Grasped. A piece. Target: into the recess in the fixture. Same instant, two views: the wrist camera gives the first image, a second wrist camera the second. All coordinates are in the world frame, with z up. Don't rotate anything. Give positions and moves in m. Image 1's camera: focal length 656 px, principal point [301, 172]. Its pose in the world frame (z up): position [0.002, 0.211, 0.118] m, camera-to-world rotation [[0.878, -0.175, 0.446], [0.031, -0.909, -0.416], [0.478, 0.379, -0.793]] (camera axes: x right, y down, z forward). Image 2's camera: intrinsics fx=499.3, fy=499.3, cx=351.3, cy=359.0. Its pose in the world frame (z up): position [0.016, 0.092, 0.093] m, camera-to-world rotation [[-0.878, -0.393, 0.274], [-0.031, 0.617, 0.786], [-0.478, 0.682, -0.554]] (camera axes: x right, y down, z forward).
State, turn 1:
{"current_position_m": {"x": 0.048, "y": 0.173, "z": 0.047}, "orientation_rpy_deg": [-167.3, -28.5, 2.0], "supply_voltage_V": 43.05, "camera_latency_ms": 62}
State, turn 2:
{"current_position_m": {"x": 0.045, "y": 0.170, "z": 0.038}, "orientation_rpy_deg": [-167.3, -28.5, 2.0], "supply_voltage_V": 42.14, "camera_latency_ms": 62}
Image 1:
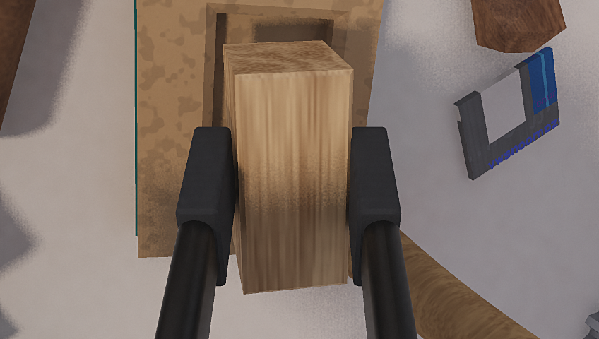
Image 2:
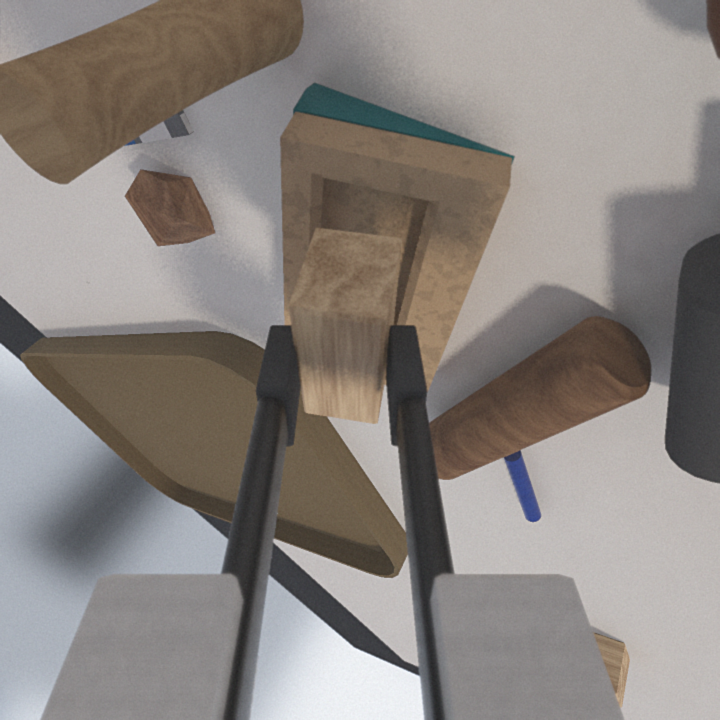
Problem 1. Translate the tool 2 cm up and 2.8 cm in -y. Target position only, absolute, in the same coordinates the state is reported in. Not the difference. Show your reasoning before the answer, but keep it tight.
Now at {"x": 0.045, "y": 0.170, "z": 0.038}
Move by {"x": 0.000, "y": -0.028, "z": 0.020}
x: 0.045 + 0.000 = 0.045
y: 0.170 - 0.028 = 0.142
z: 0.038 + 0.020 = 0.058
Answer: {"x": 0.045, "y": 0.142, "z": 0.058}
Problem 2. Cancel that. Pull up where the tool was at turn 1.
{"x": 0.048, "y": 0.173, "z": 0.047}
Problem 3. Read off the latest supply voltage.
42.14 V
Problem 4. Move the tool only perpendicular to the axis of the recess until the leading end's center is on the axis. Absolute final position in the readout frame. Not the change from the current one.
{"x": 0.046, "y": 0.170, "z": 0.038}
